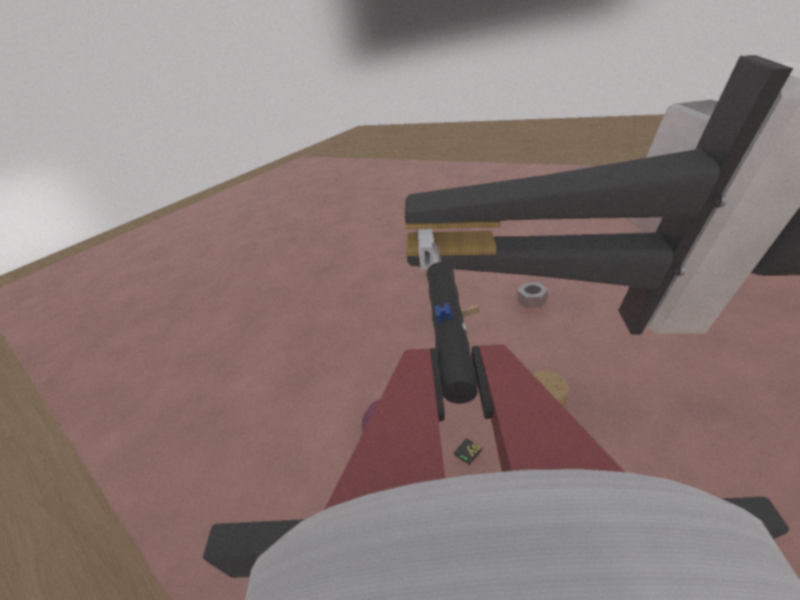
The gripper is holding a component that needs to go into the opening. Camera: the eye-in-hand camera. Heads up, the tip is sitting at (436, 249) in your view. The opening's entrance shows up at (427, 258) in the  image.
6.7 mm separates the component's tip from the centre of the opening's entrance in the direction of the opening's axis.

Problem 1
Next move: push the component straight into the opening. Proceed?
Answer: Not yet. Twist the component 16 degrees clockwise, as seen from its tail end. Move the component 0.38 cm to the left and 0.89 cm further from the camera. Then slide it straight in.
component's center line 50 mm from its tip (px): (453, 352)
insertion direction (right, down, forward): [-0.03, -0.68, 0.73]
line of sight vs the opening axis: 38 degrees
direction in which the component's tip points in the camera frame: [-0.03, -0.68, 0.73]
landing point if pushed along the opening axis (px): (434, 239)
